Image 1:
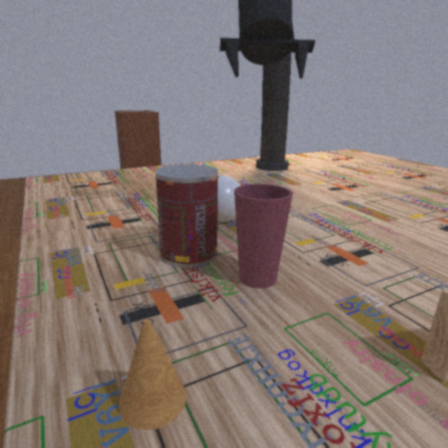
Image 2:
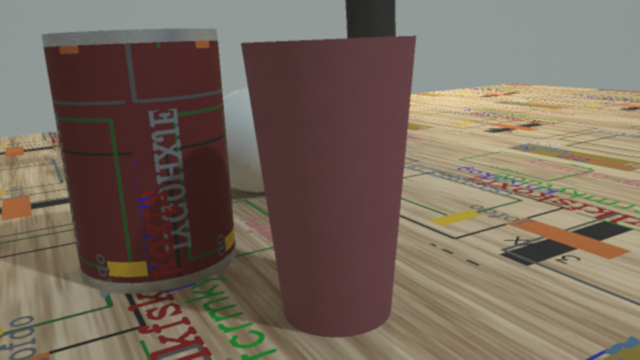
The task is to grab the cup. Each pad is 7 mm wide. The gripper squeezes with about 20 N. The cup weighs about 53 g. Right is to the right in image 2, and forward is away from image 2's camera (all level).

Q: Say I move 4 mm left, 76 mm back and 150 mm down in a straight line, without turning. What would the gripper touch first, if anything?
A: The can
